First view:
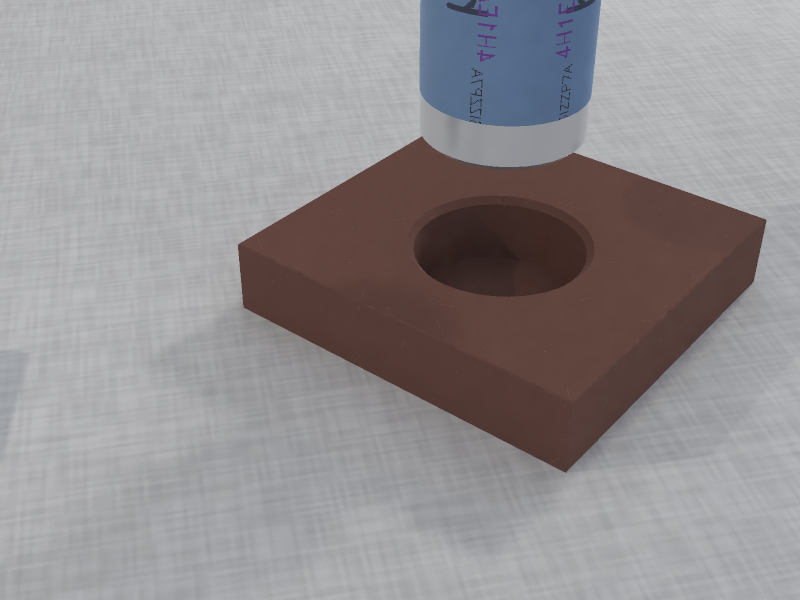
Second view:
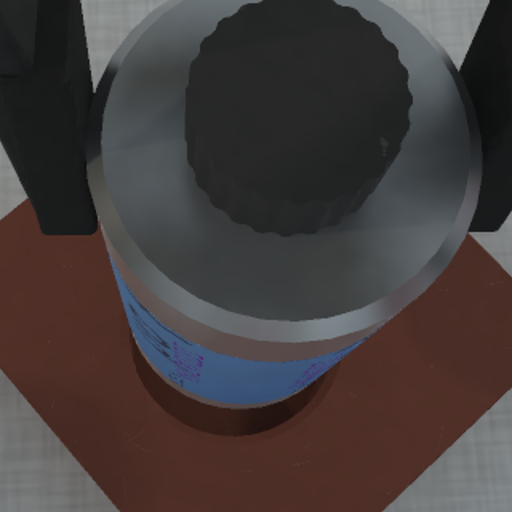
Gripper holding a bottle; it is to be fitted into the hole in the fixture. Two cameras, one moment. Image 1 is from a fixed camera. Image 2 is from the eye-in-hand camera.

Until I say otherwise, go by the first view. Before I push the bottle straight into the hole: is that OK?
Yes. It's lined up and straight, so slide it straight in.
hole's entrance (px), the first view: (500, 242)
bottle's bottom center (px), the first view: (502, 133)
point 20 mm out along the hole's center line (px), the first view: (503, 182)
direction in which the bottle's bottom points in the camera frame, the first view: [0.00, 0.82, 0.57]
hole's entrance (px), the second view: (232, 330)
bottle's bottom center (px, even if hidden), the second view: (237, 298)
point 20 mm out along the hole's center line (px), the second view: (237, 315)
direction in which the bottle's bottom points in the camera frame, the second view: [-0.01, 0.24, 0.97]
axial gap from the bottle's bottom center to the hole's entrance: 35 mm
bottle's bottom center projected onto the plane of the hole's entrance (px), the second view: (228, 326)
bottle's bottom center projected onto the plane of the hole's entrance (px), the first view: (496, 241)
